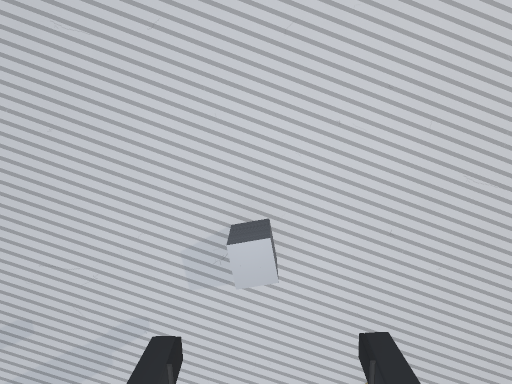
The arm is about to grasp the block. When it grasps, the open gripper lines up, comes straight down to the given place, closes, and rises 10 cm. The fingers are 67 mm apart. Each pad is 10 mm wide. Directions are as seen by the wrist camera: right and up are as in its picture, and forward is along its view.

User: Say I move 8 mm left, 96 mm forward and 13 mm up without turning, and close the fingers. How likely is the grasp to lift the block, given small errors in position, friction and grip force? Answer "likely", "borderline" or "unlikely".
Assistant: borderline

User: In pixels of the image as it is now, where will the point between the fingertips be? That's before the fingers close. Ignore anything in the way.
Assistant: (251, 265)

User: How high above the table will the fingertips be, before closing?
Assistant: 40 mm

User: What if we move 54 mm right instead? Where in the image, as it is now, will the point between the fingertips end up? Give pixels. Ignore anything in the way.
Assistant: (412, 346)

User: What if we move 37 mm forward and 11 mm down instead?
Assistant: (267, 339)

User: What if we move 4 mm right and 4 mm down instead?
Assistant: (279, 356)
